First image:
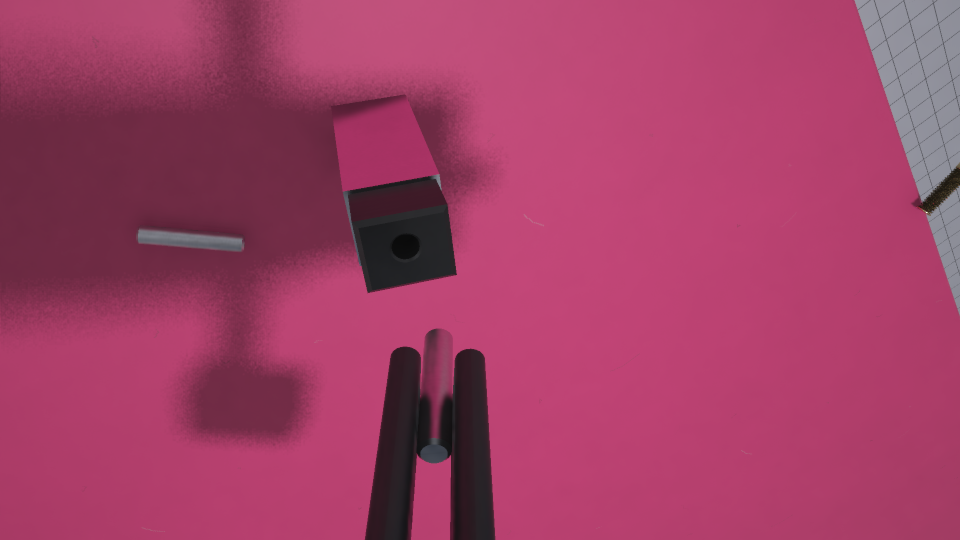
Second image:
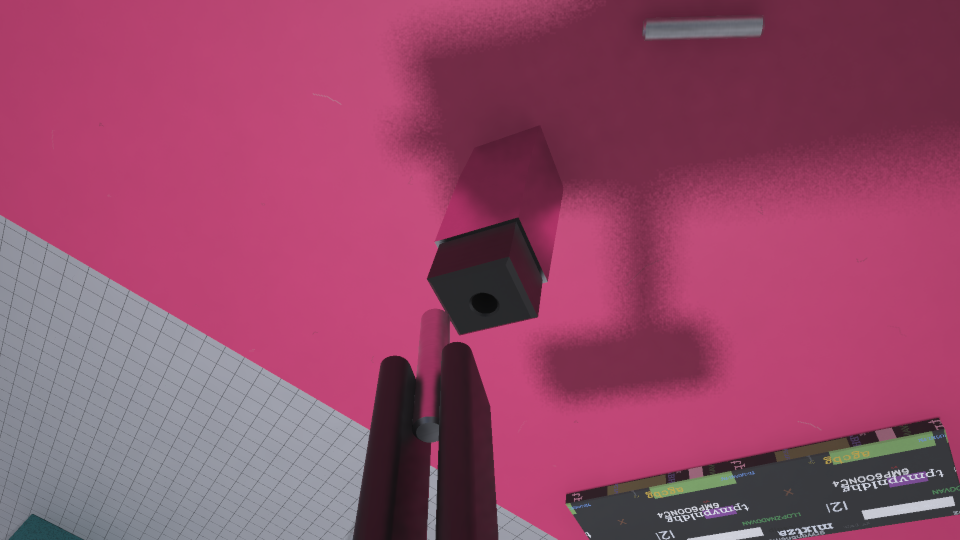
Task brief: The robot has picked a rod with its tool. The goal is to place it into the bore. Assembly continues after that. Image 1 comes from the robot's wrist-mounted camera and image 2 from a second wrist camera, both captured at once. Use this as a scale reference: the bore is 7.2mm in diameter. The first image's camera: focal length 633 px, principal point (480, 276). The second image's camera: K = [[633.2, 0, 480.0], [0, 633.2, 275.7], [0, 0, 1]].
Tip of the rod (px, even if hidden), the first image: (438, 337)
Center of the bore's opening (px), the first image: (406, 248)
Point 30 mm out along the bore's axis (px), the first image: (424, 312)
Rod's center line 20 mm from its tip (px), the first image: (436, 395)
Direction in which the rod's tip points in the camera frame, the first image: [-0.03, -0.53, 0.85]
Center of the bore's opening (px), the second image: (484, 304)
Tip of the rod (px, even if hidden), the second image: (435, 318)
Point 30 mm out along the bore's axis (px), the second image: (465, 385)
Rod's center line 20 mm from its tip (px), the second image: (432, 375)
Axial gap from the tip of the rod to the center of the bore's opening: 21 mm
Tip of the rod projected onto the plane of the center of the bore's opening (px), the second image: (452, 266)
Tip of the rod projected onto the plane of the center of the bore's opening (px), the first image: (425, 291)
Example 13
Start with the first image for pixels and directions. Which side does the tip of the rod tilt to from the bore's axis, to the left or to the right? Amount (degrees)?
11° right
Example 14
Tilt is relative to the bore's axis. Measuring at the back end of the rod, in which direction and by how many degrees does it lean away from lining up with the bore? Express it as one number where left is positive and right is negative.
+11°
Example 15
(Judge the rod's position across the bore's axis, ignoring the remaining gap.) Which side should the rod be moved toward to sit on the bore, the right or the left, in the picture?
left
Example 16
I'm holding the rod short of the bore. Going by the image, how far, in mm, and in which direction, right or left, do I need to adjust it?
2 mm, left
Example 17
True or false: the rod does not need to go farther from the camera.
True
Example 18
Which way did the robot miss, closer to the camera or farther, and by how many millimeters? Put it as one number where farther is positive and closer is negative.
+14 mm
